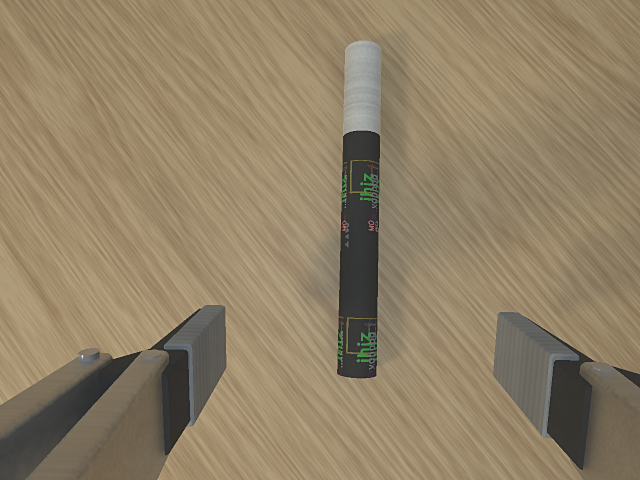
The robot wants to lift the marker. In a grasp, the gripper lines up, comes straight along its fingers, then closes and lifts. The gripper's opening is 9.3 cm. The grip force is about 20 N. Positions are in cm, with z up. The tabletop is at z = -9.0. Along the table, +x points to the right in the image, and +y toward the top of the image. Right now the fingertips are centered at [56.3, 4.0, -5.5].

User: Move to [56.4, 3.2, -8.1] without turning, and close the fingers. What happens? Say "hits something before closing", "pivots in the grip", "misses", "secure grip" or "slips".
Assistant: secure grip

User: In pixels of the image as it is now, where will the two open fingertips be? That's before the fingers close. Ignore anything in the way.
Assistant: [245, 350] and [474, 356]

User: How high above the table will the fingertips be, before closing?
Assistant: 0.9 cm
